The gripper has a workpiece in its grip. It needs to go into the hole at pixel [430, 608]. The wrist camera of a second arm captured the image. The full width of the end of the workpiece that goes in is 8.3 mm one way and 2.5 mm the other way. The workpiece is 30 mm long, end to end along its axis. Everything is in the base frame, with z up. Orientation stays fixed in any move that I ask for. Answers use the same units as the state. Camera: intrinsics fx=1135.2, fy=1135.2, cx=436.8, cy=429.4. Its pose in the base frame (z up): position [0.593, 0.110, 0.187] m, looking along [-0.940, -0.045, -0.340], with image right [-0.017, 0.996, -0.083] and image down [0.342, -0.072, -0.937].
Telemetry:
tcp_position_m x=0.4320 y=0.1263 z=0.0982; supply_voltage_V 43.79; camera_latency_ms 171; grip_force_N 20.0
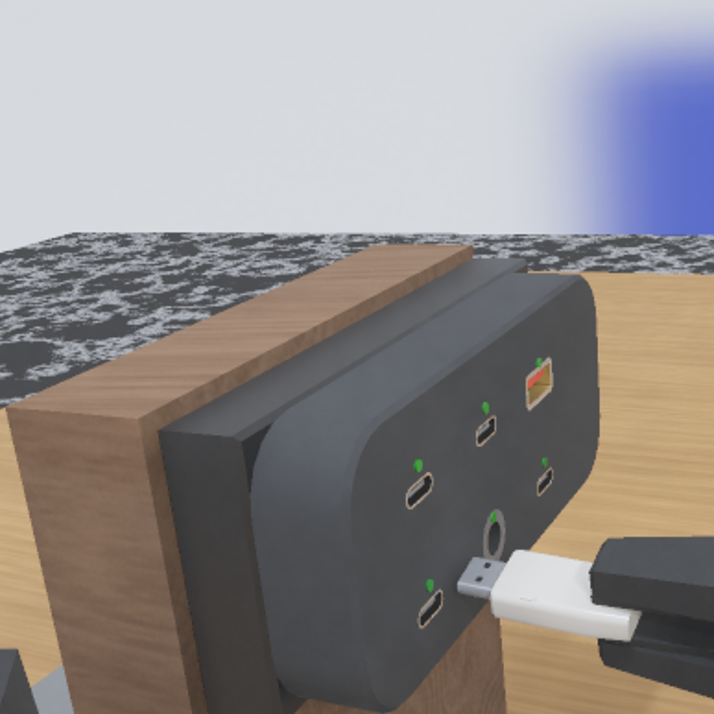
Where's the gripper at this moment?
x=0.4320 y=0.1263 z=0.0982
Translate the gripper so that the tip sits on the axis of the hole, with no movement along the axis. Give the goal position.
x=0.4419 y=0.1219 z=0.0973
